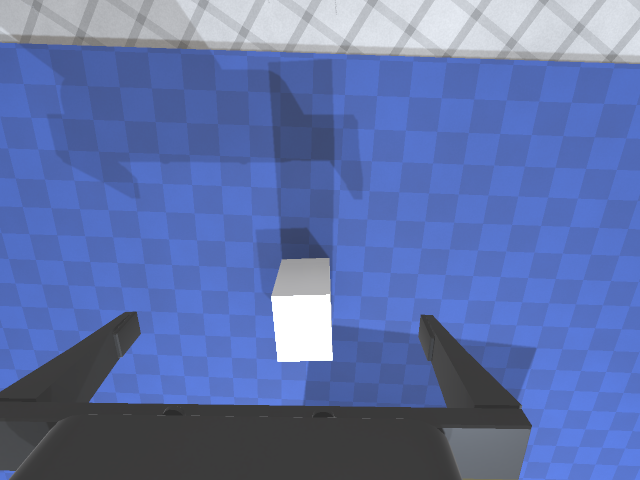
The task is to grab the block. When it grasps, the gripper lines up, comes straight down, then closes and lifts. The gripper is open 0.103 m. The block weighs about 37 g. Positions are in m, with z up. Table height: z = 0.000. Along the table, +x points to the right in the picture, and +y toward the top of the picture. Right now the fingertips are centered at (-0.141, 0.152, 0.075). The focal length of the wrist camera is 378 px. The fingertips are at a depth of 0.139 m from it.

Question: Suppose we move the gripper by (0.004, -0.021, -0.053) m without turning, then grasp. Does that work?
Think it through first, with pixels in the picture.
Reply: Open fingertips: (200, 301) and (399, 303)
Their height above the table: 0.023 m
Way in: clear.
The fingers overlap it by 0.020 m from their tips.
Width at the pads: 0.026 m
Once gripped, the pads press on it head-on.
Weight: about 37 g
Center of mass: (305, 306), 0.003 m horizontally from the middle of where it's gripped
The pads can hold that.
Answer: Yes.

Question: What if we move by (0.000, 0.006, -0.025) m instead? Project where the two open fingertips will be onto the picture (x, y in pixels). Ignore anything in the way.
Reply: (164, 278) and (406, 280)

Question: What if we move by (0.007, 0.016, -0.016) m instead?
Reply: (169, 265) and (432, 267)
